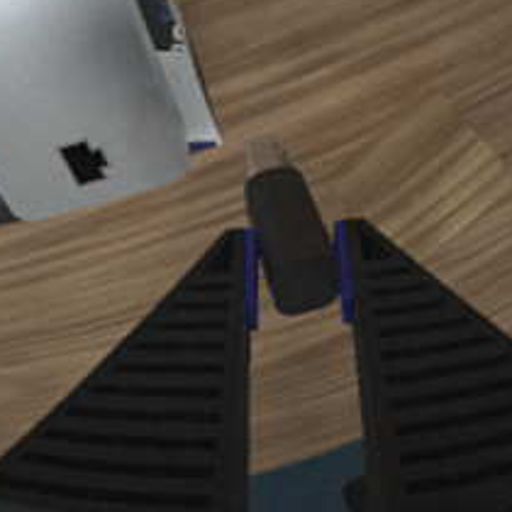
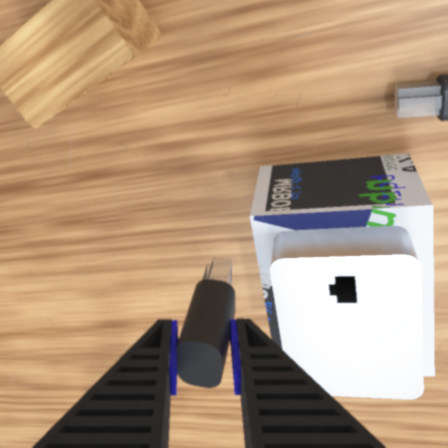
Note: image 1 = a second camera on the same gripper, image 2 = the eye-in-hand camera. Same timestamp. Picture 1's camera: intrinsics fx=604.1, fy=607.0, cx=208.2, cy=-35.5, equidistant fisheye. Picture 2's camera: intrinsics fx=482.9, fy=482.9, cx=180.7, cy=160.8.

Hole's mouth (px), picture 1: (82, 163)
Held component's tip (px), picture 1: (259, 155)
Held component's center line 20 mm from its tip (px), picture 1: (279, 211)
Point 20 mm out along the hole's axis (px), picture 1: (79, 220)
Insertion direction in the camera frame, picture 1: [-0.14, -0.32, 0.94]
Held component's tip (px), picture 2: (222, 271)
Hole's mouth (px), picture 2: (346, 289)
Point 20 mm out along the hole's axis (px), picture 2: (350, 332)
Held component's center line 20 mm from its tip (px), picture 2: (212, 310)
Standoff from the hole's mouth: 3.4 mm
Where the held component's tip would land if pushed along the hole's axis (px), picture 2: (224, 265)
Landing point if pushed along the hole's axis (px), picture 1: (256, 147)
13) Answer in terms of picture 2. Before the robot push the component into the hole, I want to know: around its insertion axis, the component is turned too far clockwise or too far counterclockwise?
Too far clockwise
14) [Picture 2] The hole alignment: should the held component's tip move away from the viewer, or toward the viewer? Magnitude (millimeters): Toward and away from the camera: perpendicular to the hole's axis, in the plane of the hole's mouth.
4.1 mm away
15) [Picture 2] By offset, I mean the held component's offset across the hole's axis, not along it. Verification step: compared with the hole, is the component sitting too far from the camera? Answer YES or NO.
NO
